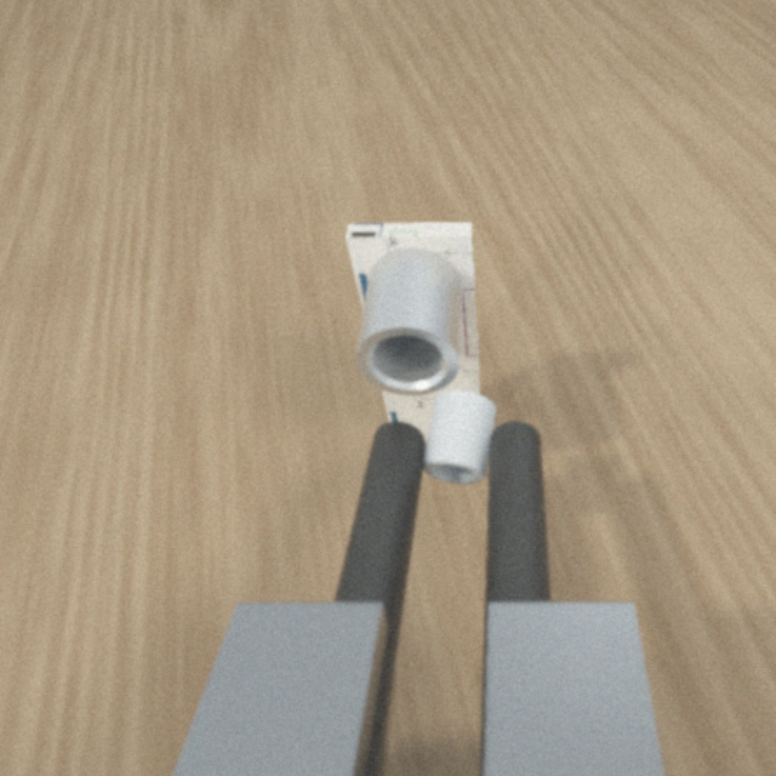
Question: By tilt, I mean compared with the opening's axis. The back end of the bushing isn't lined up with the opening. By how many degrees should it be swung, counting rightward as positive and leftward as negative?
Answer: +7°
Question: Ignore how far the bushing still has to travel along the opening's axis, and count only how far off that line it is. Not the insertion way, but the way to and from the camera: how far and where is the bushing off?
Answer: 9.4 mm too far from the camera
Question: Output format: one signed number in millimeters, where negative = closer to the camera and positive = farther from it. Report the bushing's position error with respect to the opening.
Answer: 9.4
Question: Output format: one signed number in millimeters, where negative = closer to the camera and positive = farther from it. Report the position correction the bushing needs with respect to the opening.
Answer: -9.4
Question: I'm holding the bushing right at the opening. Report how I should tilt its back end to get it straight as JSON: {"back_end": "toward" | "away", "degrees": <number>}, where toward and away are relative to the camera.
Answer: {"back_end": "toward", "degrees": 13}
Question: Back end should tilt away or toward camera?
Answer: toward
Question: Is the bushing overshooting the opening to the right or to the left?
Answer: right
